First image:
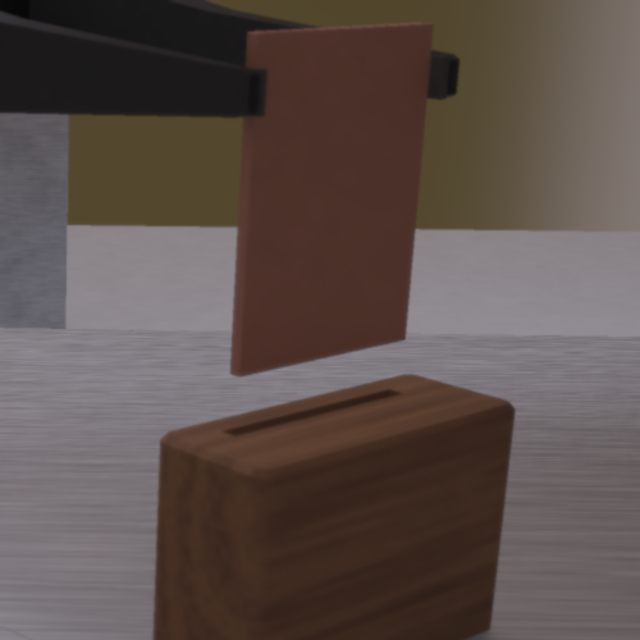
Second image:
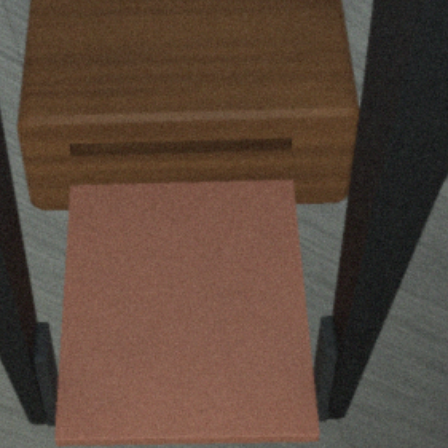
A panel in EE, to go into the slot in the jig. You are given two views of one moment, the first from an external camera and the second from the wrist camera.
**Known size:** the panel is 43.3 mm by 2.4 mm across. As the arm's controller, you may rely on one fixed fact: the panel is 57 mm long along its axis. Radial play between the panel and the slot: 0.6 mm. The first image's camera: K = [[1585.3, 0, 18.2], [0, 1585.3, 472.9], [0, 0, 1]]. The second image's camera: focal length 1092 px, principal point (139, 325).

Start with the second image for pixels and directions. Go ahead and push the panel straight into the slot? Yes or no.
Yes. It's lined up and straight, so push it straight in.
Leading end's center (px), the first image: (321, 356)
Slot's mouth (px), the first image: (316, 411)
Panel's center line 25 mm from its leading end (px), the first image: (331, 218)
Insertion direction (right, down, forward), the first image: [-0.01, 0.94, 0.33]
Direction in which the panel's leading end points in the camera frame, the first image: [-0.01, 0.94, 0.33]
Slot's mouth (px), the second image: (180, 147)
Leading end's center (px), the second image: (181, 186)
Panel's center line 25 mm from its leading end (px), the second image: (183, 286)
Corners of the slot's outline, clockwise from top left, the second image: (69, 143), (292, 137), (291, 150), (71, 156)
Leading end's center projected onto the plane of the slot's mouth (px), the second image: (180, 148)
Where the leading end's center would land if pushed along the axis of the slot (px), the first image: (317, 411)

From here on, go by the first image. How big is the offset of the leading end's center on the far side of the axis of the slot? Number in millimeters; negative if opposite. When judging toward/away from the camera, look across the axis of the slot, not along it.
-0.2
